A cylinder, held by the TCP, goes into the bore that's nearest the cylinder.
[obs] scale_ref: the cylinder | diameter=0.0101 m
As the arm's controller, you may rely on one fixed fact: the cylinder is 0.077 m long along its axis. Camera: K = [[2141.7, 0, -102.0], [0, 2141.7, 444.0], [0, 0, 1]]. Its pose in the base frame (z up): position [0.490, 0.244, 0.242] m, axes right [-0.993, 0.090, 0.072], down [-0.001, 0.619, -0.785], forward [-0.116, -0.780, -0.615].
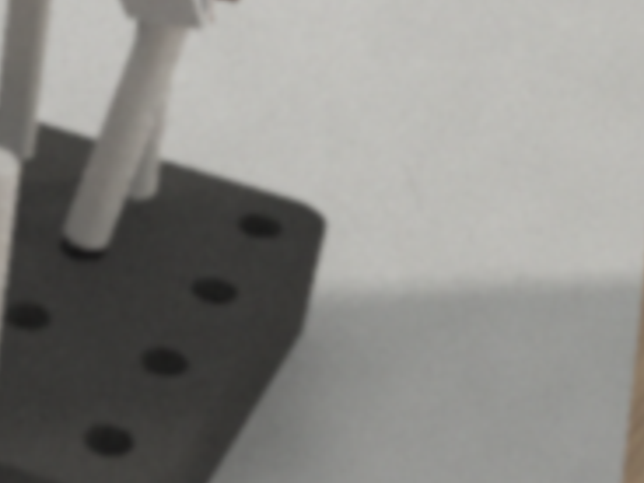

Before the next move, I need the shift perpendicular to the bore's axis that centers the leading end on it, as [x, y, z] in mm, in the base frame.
[0.0, 0.0, 0.0]
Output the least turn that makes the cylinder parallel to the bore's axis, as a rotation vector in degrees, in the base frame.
[2, 11, 0]
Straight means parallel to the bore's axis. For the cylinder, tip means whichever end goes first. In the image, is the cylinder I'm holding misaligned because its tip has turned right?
No
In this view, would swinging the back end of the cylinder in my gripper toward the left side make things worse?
No
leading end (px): (84, 239)
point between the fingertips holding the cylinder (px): (187, 6)
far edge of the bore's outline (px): (84, 236)
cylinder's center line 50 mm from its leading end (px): (158, 43)
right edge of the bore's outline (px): (105, 251)
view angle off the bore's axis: 58°
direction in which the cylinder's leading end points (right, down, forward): [-0.26, 0.75, 0.60]
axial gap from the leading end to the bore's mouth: 2 mm
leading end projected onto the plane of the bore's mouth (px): (82, 248)
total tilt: 11°
